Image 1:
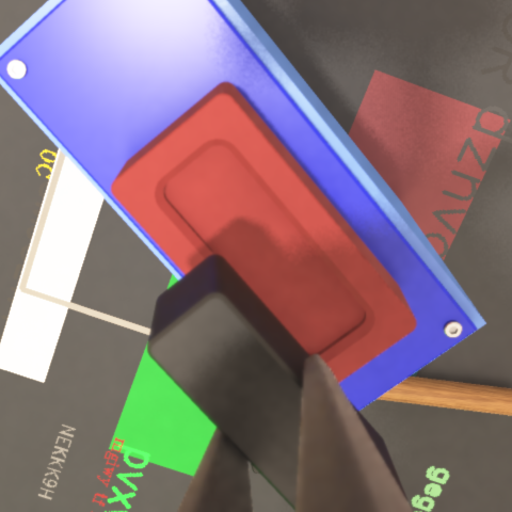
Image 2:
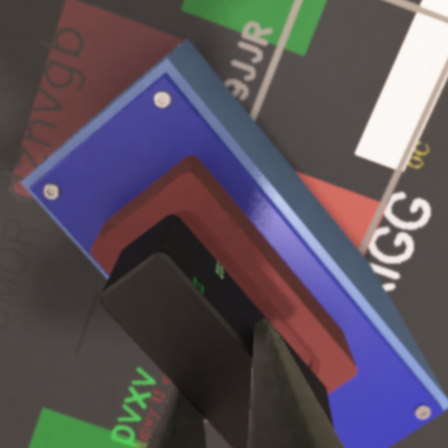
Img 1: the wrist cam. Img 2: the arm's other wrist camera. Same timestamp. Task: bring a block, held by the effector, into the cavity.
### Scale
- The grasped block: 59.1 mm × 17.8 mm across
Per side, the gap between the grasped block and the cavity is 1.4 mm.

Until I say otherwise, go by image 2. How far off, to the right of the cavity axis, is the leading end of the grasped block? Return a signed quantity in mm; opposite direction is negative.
-0.2

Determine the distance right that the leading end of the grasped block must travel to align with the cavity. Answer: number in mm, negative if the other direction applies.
0.2

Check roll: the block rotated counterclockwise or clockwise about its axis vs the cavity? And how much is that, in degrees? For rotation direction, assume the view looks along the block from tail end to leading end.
0 deg

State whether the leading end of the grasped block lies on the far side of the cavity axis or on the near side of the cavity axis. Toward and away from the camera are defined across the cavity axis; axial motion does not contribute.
Near side

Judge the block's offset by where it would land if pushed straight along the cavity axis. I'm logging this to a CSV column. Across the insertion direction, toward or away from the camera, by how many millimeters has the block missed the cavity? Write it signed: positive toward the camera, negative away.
13.6

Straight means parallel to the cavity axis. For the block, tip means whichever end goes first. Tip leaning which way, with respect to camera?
Toward the camera.

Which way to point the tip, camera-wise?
Away from the camera.
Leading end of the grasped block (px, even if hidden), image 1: (273, 374)
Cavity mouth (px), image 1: (267, 258)
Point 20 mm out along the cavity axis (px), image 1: (269, 289)
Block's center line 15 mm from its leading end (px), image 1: (279, 409)
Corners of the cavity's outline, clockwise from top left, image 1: (156, 192), (220, 140), (373, 321), (310, 366)
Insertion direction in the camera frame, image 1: [0.03, -0.29, 0.96]
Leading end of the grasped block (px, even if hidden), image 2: (225, 323)
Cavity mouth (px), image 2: (225, 312)
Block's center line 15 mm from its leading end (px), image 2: (222, 357)
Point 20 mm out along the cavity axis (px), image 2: (226, 346)
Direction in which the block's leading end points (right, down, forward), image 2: [0.09, -0.30, 0.95]
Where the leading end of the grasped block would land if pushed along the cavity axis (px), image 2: (224, 268)
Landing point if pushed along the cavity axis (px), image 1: (268, 307)
